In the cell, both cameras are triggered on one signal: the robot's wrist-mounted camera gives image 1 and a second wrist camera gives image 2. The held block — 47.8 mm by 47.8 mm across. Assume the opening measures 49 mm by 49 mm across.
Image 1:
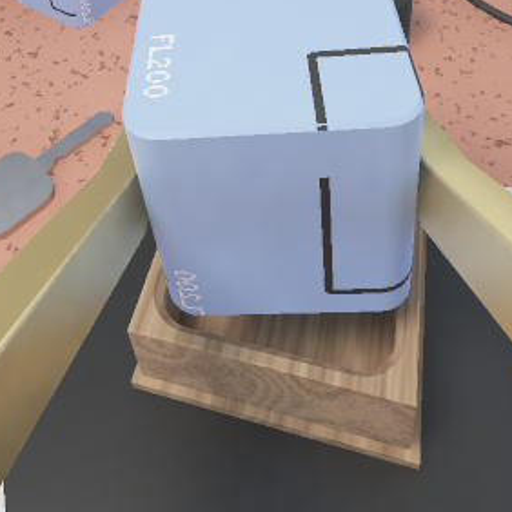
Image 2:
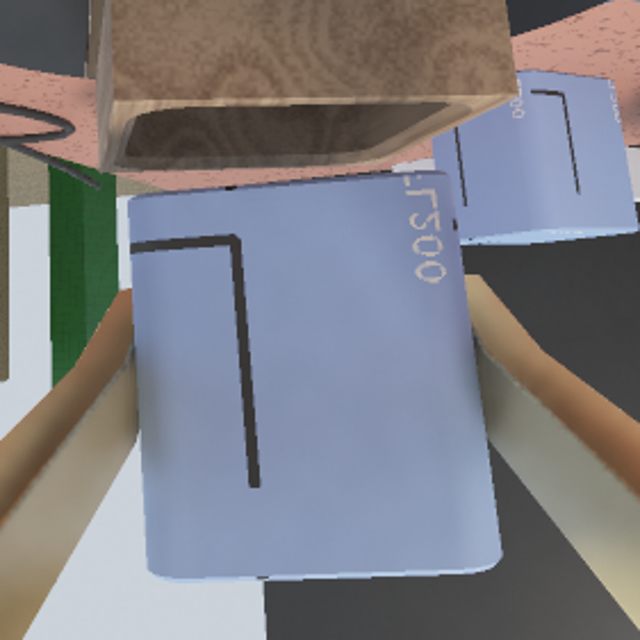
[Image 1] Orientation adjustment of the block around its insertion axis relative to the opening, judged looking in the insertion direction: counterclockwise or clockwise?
clockwise
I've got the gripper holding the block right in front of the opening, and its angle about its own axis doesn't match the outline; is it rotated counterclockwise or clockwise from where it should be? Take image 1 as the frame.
It's rotated 14° counterclockwise from where it should be.
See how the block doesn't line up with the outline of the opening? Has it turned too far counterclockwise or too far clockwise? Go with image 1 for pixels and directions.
counterclockwise
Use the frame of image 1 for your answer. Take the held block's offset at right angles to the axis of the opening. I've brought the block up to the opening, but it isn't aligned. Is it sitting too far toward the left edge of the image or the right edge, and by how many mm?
The left edge, 1 mm
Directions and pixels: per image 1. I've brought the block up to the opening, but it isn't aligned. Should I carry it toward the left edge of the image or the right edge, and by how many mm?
The right edge, 1 mm
